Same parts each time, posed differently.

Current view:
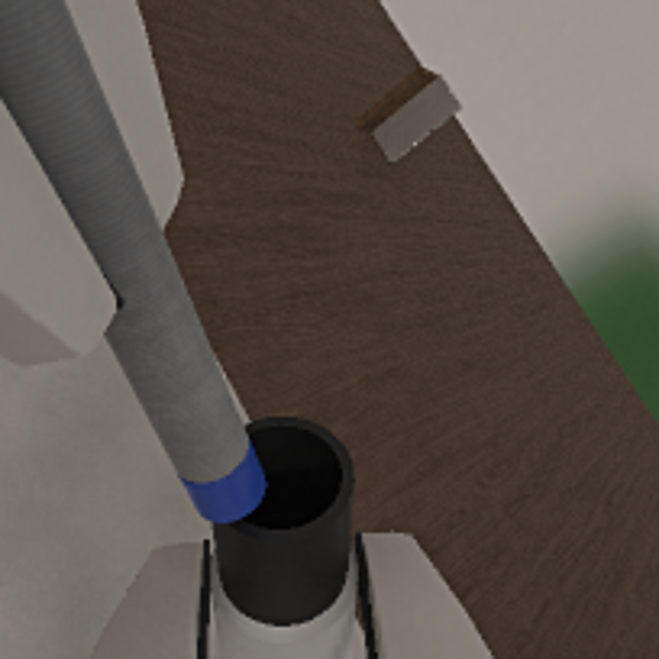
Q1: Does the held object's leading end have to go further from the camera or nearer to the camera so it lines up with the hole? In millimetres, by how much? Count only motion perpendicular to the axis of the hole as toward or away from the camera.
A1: further, 2.9 mm
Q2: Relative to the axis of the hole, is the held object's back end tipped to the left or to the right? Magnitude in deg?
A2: left, 12°
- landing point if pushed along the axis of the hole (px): [232, 499]

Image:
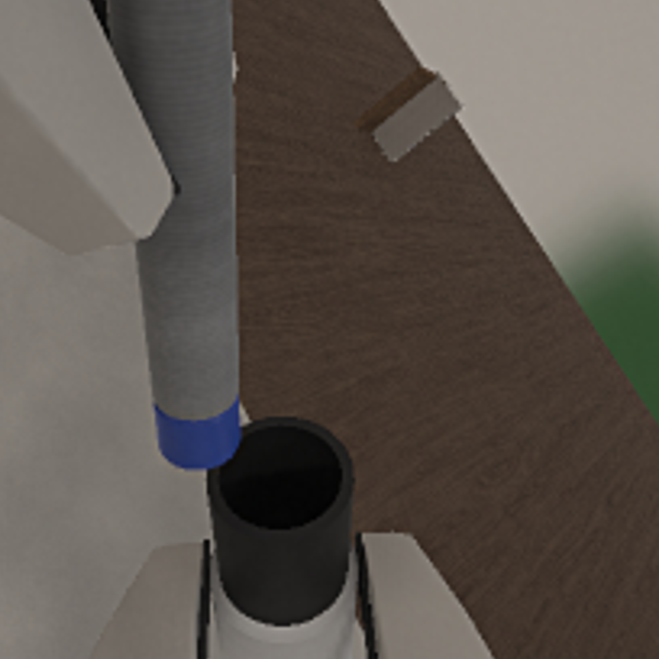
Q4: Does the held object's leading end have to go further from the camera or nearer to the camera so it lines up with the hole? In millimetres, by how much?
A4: further, 3.0 mm
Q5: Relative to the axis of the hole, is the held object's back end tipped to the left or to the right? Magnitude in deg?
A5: right, 3°
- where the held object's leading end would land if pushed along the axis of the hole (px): [208, 504]

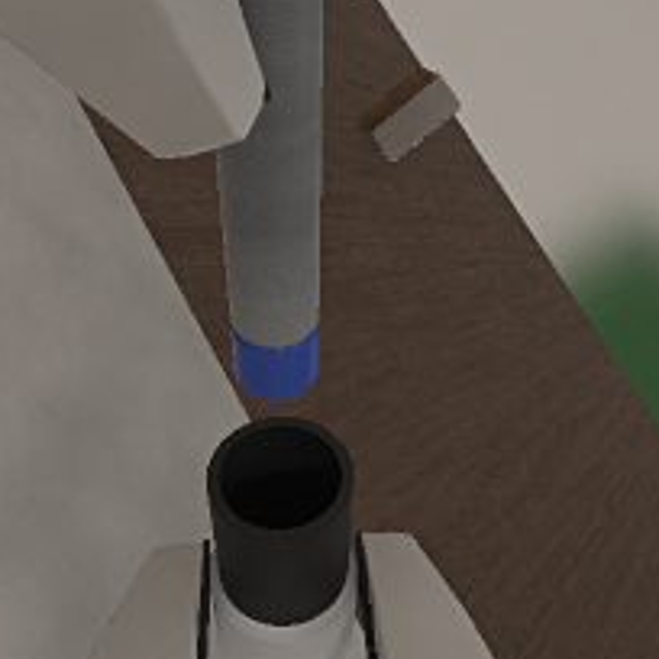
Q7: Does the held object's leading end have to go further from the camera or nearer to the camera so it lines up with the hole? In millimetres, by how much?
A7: 0.0 mm
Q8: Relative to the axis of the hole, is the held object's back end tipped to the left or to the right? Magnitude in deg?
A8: 0°
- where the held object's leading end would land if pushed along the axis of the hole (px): [280, 474]

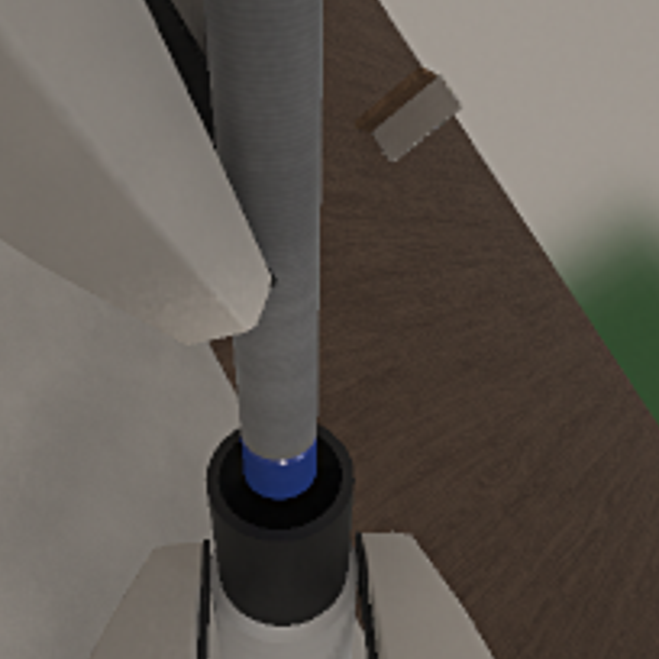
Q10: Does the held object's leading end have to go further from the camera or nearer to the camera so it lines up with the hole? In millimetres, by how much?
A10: nearer, 0.3 mm
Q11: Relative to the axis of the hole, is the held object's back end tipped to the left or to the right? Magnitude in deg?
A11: 0°
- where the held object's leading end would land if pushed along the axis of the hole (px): [280, 473]

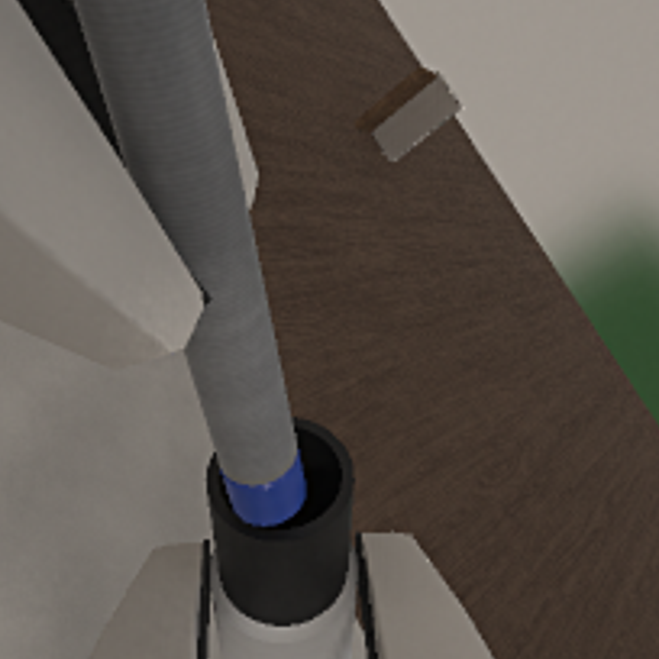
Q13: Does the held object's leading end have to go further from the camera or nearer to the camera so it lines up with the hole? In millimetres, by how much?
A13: further, 4.2 mm
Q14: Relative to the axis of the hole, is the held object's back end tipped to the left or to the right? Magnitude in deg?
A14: left, 7°
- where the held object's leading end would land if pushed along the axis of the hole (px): [270, 504]

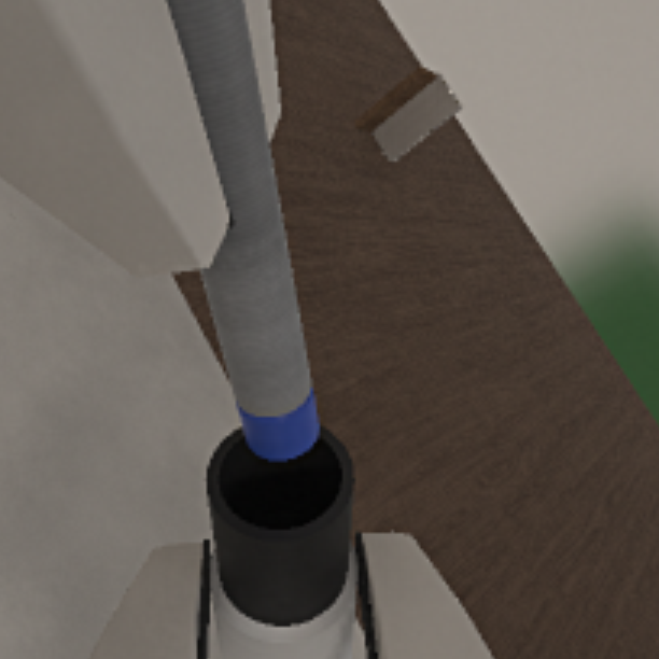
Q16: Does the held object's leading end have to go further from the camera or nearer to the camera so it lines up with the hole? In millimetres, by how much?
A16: nearer, 1.8 mm
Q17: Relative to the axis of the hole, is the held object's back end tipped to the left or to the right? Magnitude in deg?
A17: left, 7°
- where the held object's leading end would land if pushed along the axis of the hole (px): [284, 462]

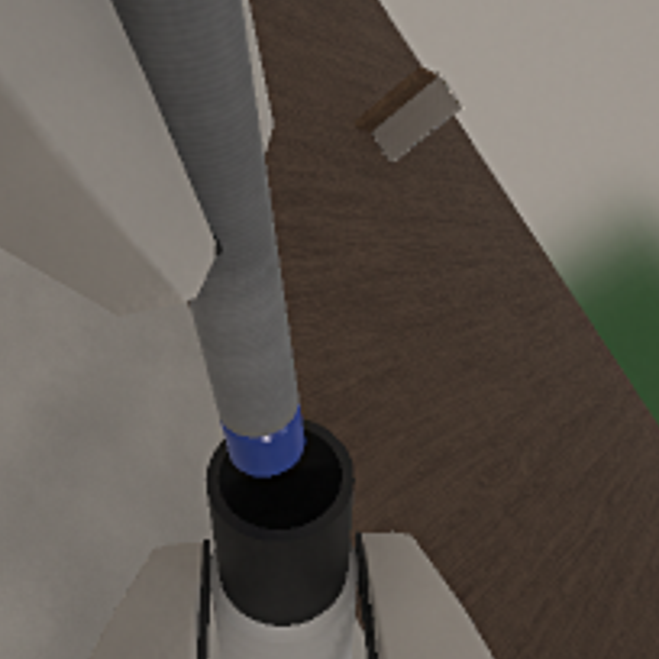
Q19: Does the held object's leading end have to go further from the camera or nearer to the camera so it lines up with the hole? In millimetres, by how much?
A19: further, 1.0 mm
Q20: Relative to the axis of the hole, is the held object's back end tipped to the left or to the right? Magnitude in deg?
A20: left, 5°
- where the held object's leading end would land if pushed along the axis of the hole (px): [269, 482]

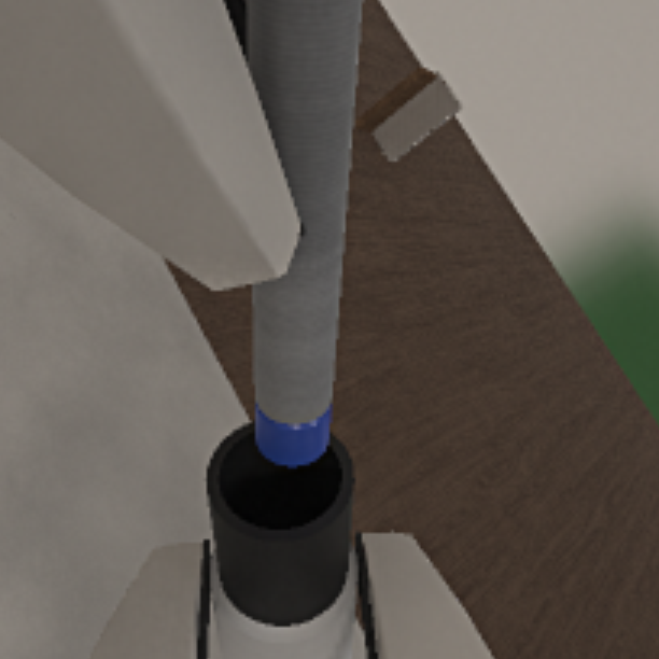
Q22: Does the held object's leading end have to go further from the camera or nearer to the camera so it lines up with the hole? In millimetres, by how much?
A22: nearer, 2.0 mm
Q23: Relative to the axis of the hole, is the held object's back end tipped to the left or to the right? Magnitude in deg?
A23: right, 2°
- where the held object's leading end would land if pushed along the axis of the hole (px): [292, 461]
